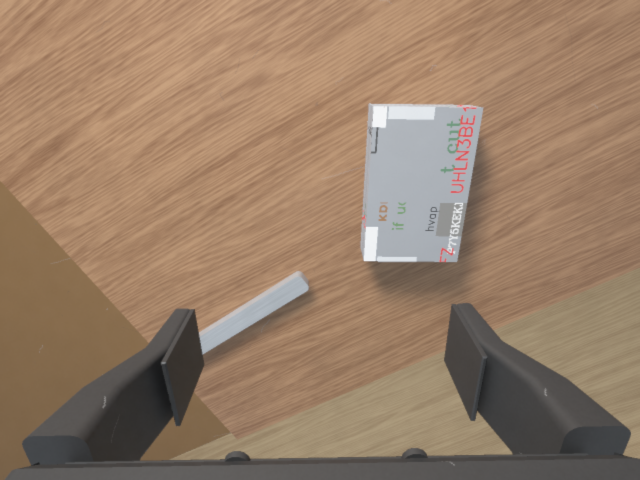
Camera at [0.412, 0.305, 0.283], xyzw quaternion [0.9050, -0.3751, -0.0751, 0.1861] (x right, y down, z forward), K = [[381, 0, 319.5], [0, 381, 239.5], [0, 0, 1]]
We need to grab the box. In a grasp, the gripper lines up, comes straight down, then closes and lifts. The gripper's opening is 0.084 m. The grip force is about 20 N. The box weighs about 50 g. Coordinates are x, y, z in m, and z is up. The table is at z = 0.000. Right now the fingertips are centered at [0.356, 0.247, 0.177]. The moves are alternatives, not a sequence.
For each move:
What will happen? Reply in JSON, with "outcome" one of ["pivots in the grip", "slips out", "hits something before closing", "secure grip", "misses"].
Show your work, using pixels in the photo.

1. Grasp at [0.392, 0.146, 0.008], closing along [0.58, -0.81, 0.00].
Open fingertips: [390, 242] and [492, 257]
Their height above the table: 0.008 m
Way in: a finger hits the box at [390, 260].
Answer: {"outcome": "hits something before closing"}

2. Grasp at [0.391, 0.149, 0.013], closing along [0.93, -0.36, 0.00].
Open fingertips: [390, 270] and [493, 230]
Their height above the table: 0.013 m
Way in: clear.
The fingers overlap it by 0.013 m from their tips.
They meet a corner or a slope.
That's too steep for friction to hold.
Answer: {"outcome": "slips out"}

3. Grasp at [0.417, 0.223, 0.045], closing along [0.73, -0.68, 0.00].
Open fingertips: [349, 173] and [482, 168]
Their height above the table: 0.045 m
Way in: clear.
Between the pads: nothing. They close 0.019 m short of it.
Answer: {"outcome": "misses"}

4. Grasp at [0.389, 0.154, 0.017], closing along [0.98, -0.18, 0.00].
Open fingertips: [389, 278] and [486, 221]
Their height above the table: 0.017 m
Way in: clear.
The fingers overlap it by 0.009 m from their tips.
They meet a corner or a slope.
That's too steep for friction to hold.
Answer: {"outcome": "slips out"}

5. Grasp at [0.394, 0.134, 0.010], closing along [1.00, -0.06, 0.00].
Open fingertips: [412, 289] and [500, 226]
Their height above the table: 0.010 m
Way in: clear.
The fingers overlap it by 0.016 m from their tips.
They meet a corner or a slope.
That's too steep for friction to hold.
Answer: {"outcome": "slips out"}

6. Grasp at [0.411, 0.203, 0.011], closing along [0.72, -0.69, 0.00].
Open fingertips: [358, 186] and [473, 184]
Their height above the table: 0.011 m
Way in: clear.
The fingers overlap it by 0.015 m from their tips.
Width at the pads: 0.070 m
Once gripped, the pads press on it head-on.
Weight: about 50 g
Center of mass: [414, 185], 0.001 m horizontally from the middle of where it's gripped
The pads can hold that.
Answer: {"outcome": "secure grip"}

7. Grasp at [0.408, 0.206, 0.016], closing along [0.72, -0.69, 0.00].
Open fingertips: [353, 188] and [469, 185]
Their height above the table: 0.016 m
Way in: clear.
The fingers overlap it by 0.010 m from their tips.
Width at the pads: 0.070 m
Once gripped, the pads press on it head-on.
Weight: about 50 g
Center of mass: [414, 185], 0.000 m horizontally from the middle of where it's gripped
The pads can hold that.
Answer: {"outcome": "secure grip"}

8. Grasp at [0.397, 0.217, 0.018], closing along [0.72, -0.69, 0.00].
Open fingertips: [331, 189] and [448, 186]
Their height above the table: 0.018 m
Way in: a finger hits the box at [450, 205].
Answer: {"outcome": "hits something before closing"}
